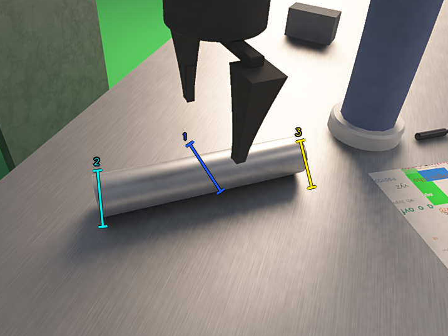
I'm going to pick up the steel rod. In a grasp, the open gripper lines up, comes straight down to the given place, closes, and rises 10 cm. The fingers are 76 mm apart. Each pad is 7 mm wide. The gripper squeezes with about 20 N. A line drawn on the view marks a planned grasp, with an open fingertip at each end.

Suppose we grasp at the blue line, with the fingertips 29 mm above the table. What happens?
It slips out of the fingers as they lift.
